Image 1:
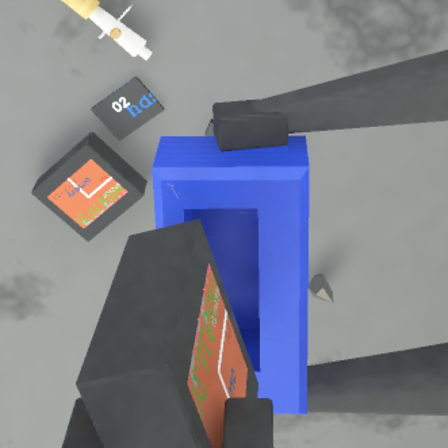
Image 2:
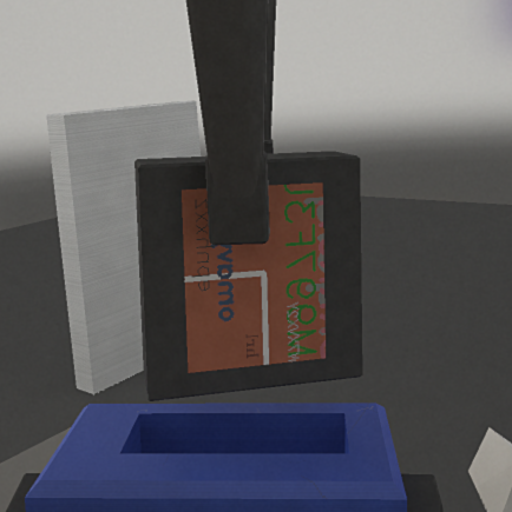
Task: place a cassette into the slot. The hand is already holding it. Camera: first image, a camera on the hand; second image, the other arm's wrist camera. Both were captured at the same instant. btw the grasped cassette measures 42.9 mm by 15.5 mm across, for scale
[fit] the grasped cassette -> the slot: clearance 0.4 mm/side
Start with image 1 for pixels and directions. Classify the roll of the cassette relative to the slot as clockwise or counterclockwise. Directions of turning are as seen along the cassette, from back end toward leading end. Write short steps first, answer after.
Across its leading end, its midline runs from (164, 316) to (227, 303)
Matched to the slot, that would run from (162, 309) to (229, 310)
So it's rolled about 16° counterclockwise
So: counterclockwise
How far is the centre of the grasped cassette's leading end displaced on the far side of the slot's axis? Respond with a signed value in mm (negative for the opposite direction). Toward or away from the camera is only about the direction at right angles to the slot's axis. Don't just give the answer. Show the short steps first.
Image 1: leading end at (196, 310), slot at (223, 293)
Image 2: leading end at (251, 375), slot at (237, 432)
Let g be the gap along the axis, d the offset away from image 1's camera, and s the offset to the right in image 1
s ≈ -5.6 mm
In image 1 it looks 3.9 mm out along the axis: 0.58 g + 0.82 d + 0.02 s = 3.9
In image 2 it looks 10.9 mm out along the axis: 0.89 g + 0.1 d - 0.45 s = 10.9
Solving: g = 9.6 mm, d = -1.9 mm
So: -1.9
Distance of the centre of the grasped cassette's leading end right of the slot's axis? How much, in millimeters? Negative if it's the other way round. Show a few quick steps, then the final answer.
Leading end at (196, 310), slot at (223, 293)
Gap along the axis ≈ 9.7 mm
Pushed straight in, it lands at (199, 283)
Its miss has a component of 24.8 px left
Scale that way ≈ 4.4 px/mm
Offset = 24.8 / 4.4 = 5.6 mm
So: -5.6
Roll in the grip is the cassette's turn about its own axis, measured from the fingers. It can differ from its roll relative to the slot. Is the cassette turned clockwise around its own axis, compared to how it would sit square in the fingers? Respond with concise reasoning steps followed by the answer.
Across its leading end, its midline runs from (164, 316) to (227, 303)
Square in the fingers, that would run from (162, 309) to (229, 310)
So it's rolled about 16° counterclockwise
So: no
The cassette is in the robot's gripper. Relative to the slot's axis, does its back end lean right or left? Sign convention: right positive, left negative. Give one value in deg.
-2
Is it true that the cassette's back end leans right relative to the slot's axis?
no
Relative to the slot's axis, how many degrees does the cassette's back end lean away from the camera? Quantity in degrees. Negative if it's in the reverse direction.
0
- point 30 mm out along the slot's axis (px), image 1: (216, 386)
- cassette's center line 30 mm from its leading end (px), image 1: (177, 412)
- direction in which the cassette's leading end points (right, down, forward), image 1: [0.06, -0.33, 0.94]
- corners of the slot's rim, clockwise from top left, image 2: (139, 413), (344, 413), (349, 453), (119, 453)
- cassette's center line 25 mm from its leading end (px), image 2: (247, 256)
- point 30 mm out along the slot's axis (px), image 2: (233, 287)
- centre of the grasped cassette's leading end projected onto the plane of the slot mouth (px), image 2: (252, 419)
